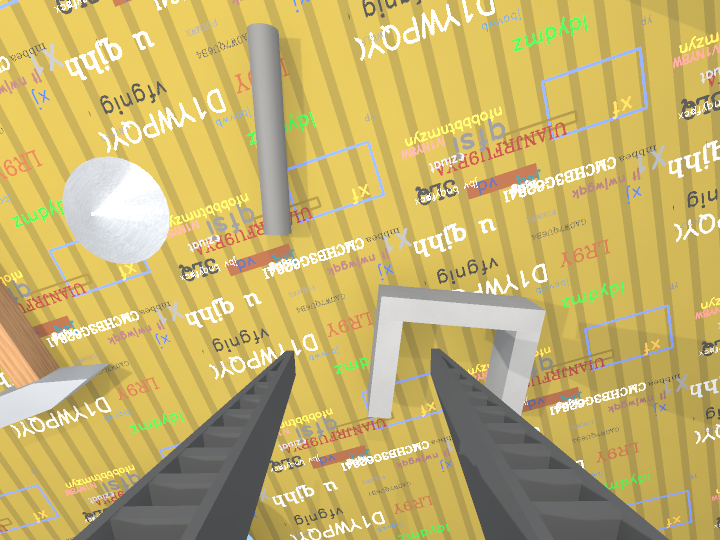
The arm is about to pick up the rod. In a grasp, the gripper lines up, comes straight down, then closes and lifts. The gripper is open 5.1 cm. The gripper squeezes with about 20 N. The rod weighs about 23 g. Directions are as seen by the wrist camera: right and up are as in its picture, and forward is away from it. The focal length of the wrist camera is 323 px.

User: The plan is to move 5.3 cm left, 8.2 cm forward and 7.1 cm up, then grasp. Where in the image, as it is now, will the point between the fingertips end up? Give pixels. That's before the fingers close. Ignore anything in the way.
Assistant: [277, 212]

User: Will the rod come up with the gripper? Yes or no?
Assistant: Yes

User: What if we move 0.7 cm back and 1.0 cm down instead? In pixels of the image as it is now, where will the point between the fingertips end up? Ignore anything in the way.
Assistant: [361, 394]

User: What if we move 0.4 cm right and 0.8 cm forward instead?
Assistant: [373, 355]

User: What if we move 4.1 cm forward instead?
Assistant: [362, 338]

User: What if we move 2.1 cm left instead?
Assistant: [306, 362]
